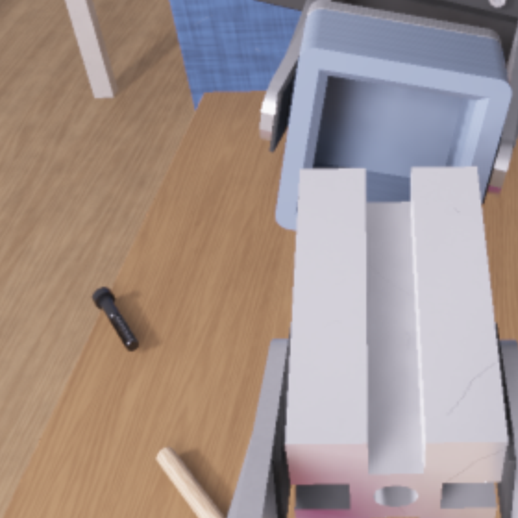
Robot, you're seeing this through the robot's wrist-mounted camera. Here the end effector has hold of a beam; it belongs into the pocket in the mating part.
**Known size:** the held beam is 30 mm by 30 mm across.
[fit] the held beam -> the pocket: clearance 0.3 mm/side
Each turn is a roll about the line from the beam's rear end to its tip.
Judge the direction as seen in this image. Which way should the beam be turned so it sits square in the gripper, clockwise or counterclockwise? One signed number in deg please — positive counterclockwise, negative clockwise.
0
